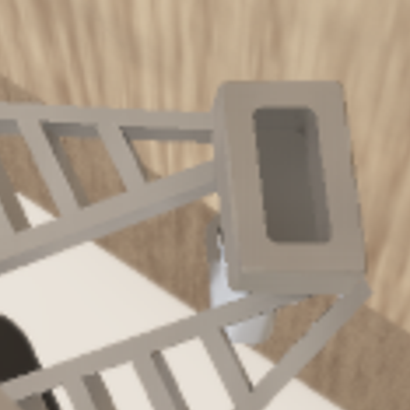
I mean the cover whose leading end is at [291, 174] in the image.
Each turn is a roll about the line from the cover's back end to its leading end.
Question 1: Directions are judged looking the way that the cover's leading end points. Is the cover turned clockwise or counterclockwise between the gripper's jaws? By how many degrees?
Counterclockwise, 22°

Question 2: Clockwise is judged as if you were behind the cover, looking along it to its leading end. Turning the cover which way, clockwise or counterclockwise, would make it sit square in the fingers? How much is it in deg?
Clockwise, 22°

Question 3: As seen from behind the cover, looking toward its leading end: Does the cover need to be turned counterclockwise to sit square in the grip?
No

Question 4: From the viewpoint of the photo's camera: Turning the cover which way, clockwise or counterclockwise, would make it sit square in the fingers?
Counterclockwise

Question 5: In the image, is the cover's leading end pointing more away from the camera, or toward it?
Toward
